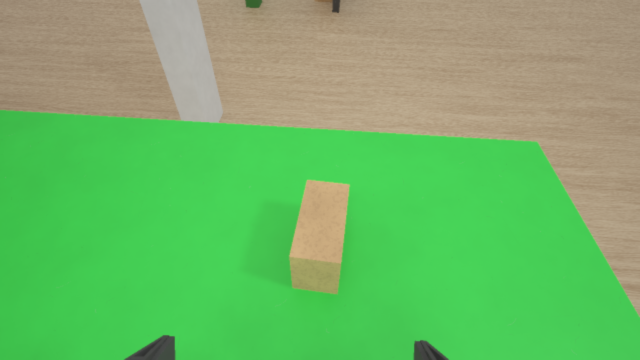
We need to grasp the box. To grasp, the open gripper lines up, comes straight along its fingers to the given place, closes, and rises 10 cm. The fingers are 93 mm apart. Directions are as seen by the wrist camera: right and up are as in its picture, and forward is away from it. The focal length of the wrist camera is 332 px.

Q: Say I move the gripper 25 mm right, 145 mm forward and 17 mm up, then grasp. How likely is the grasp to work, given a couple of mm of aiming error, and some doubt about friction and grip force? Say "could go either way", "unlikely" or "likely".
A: likely

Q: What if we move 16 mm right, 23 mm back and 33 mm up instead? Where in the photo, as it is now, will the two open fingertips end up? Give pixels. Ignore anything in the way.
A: [193, 279] and [481, 285]

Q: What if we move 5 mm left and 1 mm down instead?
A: [163, 350] and [401, 354]

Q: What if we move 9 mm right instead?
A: [199, 347] and [436, 352]

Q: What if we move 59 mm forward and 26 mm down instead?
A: [220, 341] and [384, 344]

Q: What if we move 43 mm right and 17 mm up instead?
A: [285, 305] and [523, 309]

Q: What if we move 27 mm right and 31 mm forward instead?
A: [258, 315] and [450, 319]
